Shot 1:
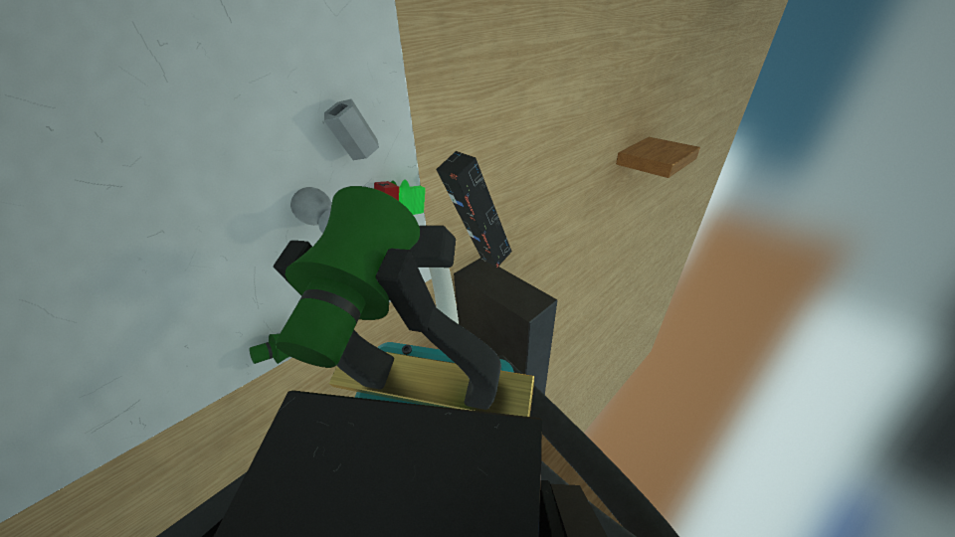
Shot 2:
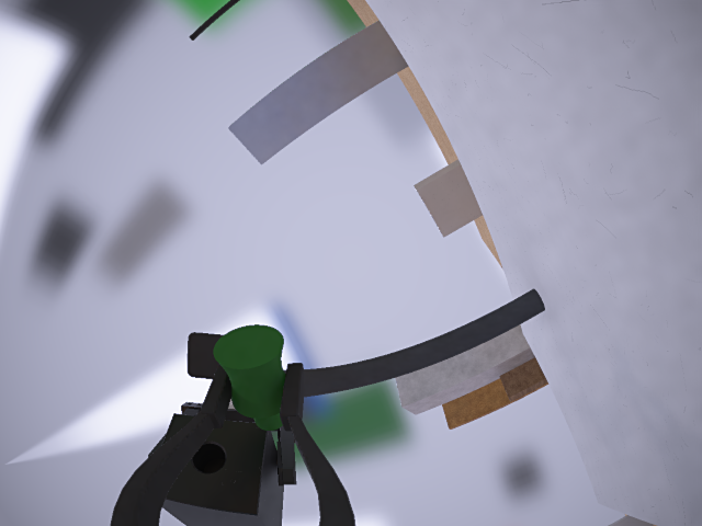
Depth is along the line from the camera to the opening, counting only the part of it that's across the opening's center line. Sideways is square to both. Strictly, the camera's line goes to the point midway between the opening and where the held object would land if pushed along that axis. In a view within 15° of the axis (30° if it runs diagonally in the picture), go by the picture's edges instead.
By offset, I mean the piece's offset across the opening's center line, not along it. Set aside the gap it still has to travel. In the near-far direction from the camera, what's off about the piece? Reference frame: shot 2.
It's too far from the camera.
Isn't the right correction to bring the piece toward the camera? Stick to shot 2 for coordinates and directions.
Yes
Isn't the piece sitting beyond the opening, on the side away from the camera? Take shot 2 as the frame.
Yes
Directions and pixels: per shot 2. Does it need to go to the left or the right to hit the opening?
left
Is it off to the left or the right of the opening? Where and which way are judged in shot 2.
right
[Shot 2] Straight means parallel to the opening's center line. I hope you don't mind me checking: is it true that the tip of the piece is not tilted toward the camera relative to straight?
No
